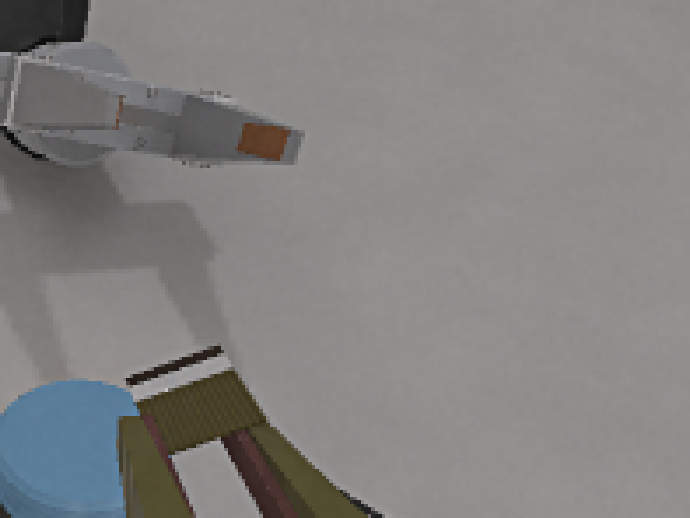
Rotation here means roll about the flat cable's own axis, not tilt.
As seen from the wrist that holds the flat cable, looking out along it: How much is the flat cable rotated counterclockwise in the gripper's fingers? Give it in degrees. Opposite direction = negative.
21
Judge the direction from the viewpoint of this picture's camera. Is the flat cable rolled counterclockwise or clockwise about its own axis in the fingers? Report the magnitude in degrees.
21 degrees counterclockwise
